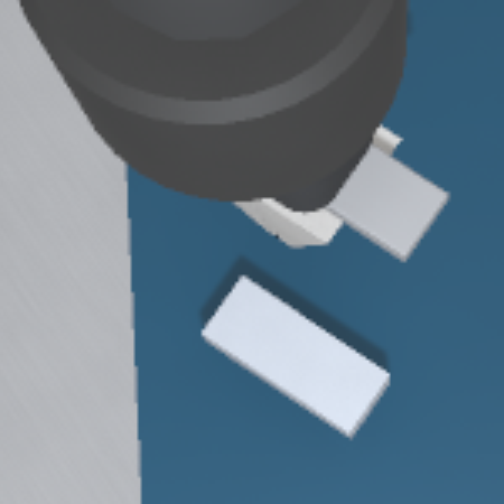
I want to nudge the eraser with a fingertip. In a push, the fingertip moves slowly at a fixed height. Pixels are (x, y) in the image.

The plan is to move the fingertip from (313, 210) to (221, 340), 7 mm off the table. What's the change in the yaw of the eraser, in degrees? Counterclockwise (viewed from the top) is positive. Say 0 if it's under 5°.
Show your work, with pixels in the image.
In the image, it goes mostly down.
The center of mass is at (297, 358).
The push's line passes left of the center of mass.
Pushing down, left of the center of mass, turns it counterclockwise.
Answer: 40
